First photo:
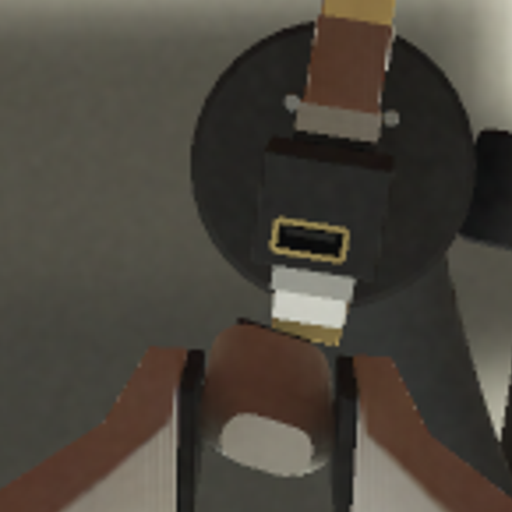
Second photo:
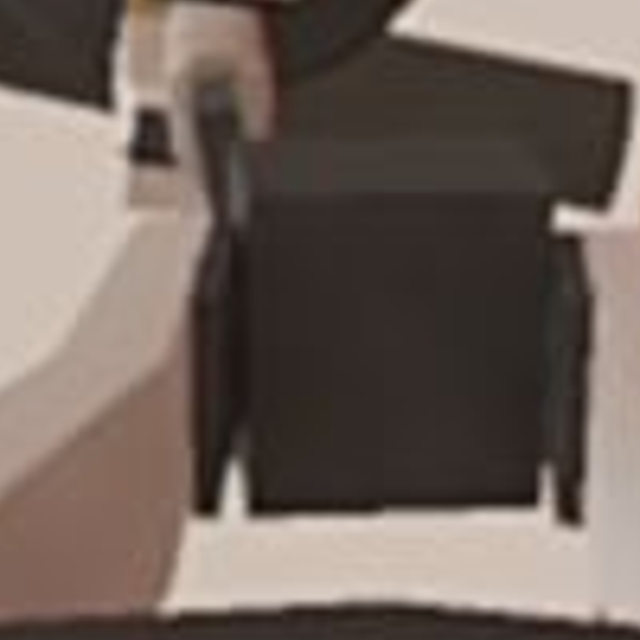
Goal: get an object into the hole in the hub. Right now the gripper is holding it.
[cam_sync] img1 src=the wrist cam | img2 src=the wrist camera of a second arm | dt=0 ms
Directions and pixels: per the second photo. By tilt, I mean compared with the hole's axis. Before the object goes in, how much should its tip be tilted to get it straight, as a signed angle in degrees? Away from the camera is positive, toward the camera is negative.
-2°
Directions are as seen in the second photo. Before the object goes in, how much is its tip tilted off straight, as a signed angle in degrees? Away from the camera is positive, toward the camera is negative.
+2°
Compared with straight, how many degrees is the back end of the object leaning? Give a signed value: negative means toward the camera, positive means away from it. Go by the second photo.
-2°
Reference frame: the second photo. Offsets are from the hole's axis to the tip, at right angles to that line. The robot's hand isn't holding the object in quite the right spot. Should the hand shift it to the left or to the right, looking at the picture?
It should shift it to the right.
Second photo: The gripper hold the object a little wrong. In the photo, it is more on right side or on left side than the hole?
Left side
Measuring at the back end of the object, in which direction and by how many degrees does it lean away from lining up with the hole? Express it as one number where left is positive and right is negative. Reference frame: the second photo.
-4°
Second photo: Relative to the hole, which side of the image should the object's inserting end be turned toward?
Right
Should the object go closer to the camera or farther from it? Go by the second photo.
Closer
